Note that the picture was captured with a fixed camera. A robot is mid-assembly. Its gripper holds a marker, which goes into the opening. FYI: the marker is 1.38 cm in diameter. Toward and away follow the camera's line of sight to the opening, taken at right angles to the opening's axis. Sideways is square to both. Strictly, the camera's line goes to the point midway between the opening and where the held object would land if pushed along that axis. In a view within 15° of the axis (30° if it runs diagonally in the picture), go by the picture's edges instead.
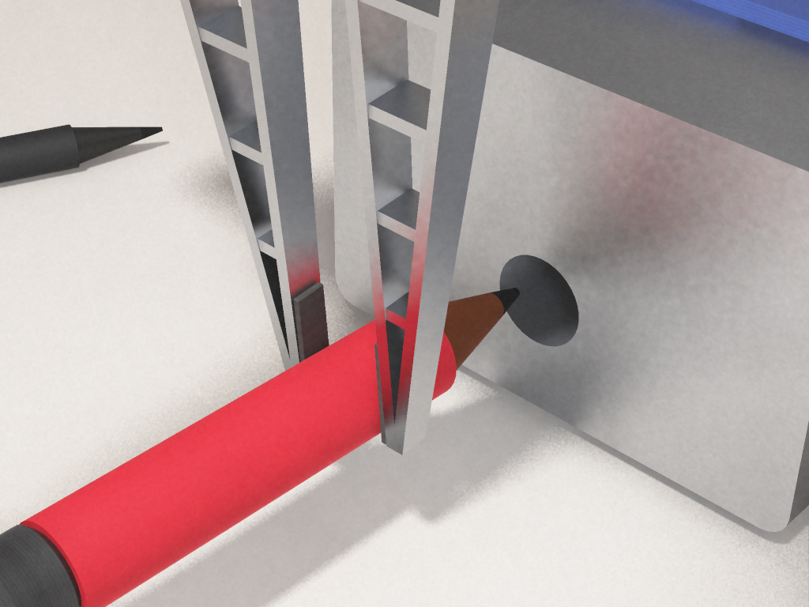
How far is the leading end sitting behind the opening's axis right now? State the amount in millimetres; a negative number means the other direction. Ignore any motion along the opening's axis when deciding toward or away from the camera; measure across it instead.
-1.9

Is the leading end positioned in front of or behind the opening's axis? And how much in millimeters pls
1.9 mm in front

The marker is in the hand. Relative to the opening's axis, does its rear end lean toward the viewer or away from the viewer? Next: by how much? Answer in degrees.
1° away

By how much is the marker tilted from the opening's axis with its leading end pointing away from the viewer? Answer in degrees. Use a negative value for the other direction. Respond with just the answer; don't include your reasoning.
-1
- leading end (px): (516, 291)
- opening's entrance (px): (538, 301)
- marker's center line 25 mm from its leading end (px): (397, 363)
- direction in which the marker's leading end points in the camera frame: [0.70, -0.40, 0.59]
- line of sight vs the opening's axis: 49°
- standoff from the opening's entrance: 4.3 mm
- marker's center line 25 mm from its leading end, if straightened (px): (402, 367)
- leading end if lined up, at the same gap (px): (520, 313)
